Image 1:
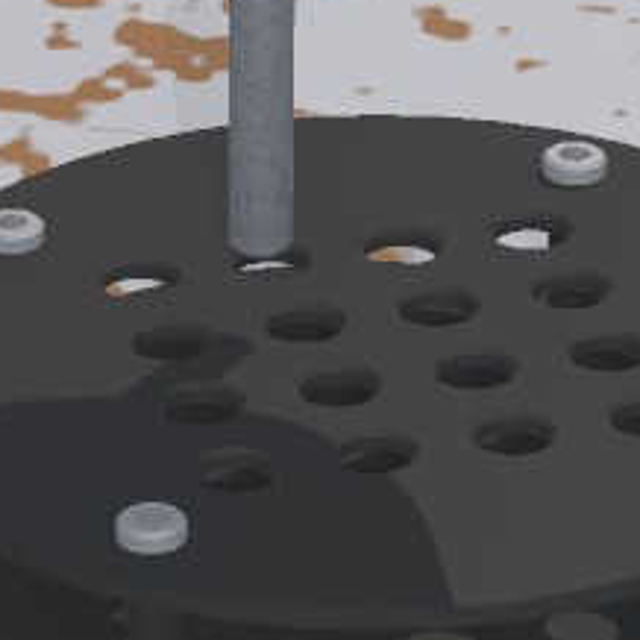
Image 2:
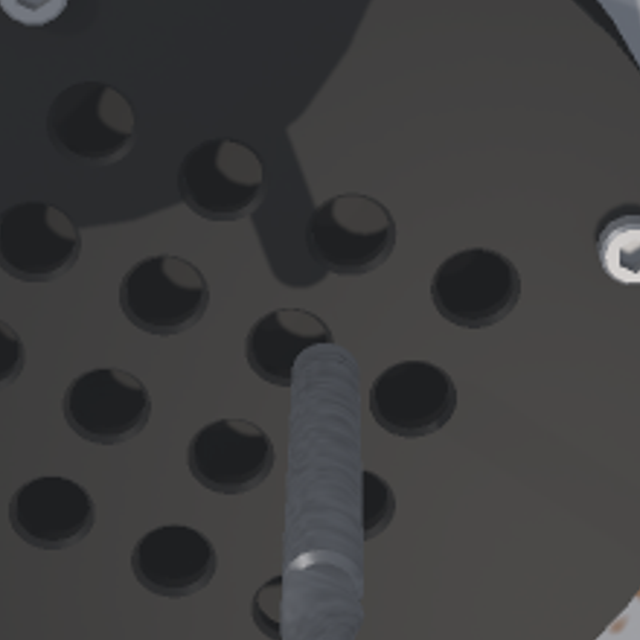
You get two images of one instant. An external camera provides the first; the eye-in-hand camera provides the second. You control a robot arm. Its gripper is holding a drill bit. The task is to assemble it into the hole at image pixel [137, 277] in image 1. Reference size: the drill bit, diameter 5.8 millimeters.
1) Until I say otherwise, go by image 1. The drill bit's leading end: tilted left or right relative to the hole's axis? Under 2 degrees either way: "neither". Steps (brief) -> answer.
Leading end at (260, 244)
20 mm back along its center line: (261, 51)
If it were straight, that would be at (257, 45)
The difference has a component of 3.7 px right
At about 11.17 px/mm, that's 3.7 / 11.17 = 0.3 mm
Its rear end leans asin(0.3 / 20) = 1° that way, so its leading end points left
Answer: neither
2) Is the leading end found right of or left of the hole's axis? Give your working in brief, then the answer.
Leading end at (260, 244), hole at (137, 277)
Gap along the axis ≈ 7.6 mm
Pushed straight in, it lands at (261, 319)
Its miss has a component of 123.0 px right
Scale that way ≈ 10.87 px/mm
Offset = 123.0 / 10.87 = 11.3 mm
Answer: Right
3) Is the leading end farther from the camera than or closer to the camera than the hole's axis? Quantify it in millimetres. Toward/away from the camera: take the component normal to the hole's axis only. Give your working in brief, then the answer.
Image 1: leading end at (260, 244), hole at (137, 277)
Image 2: leading end at (325, 369), hole at (475, 288)
Let g be the gap along the axis, d the offset away from image 1's camera, and s the offset to the right in image 1
s ≈ 11.3 mm
In image 1 it looks 2.7 mm out along the axis: 0.89 g + 0.46 d = 2.7
In image 2 it looks -14.3 mm across the axis (right is positive): 0.6 d - 0.8 s = -14.3
Solving: g = 7.6 mm, d = -8.8 mm
Answer: Closer, 8.8 mm
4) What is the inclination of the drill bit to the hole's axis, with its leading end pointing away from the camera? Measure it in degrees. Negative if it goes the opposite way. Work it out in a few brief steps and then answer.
If it were straight, the drill bit would be seen about 63° from end-on
It's seen about 60° from end-on
Its rear end leans 63 - 60 = 3° closer to the camera, so its leading end points farther from the camera
Answer: +3
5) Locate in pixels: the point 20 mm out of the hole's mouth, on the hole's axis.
(133, 82)
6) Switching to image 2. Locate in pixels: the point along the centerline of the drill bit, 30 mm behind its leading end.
(322, 602)
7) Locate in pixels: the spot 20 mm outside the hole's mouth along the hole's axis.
(509, 418)
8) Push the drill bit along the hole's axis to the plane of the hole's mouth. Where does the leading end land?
(321, 322)
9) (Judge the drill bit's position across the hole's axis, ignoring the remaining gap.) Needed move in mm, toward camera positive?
0.9 mm
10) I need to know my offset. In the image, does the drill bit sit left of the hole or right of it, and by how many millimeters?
Left of it, 14.3 mm
